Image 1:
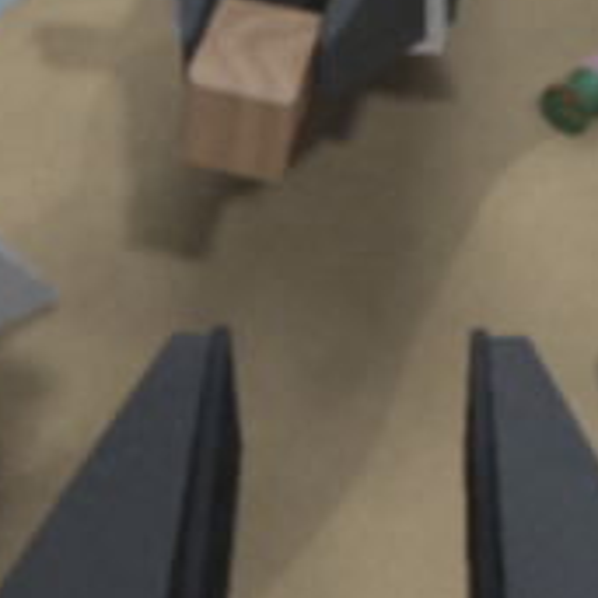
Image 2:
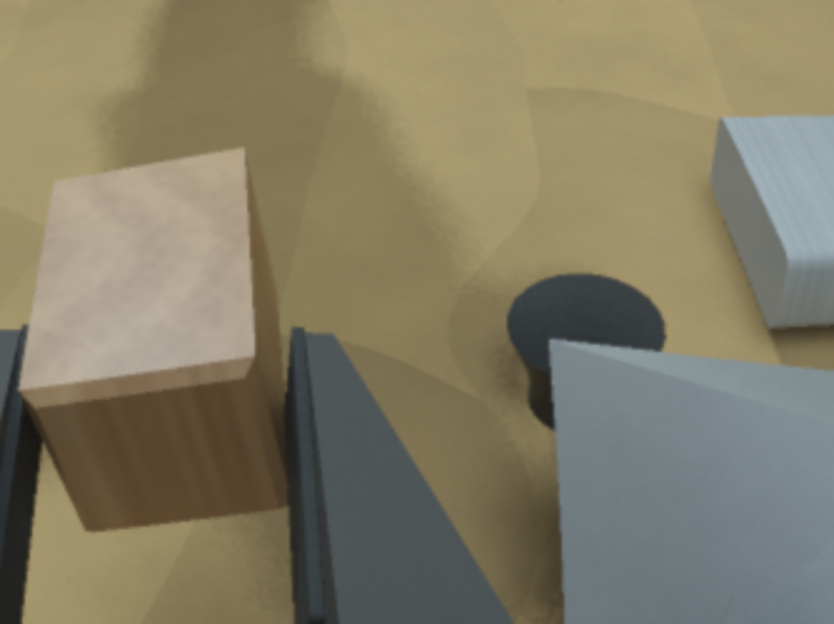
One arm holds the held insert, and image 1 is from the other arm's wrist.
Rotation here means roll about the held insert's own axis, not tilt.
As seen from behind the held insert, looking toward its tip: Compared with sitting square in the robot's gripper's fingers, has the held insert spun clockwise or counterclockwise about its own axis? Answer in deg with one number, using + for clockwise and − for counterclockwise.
-12

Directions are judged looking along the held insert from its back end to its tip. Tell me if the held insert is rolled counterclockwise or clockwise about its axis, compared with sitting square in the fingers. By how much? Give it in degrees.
12° counterclockwise

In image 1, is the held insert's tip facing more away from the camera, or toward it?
toward

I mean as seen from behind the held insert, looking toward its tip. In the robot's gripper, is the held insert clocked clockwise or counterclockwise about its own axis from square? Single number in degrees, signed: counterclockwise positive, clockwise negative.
12

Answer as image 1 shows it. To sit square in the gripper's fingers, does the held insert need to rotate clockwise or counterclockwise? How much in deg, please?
12° counterclockwise
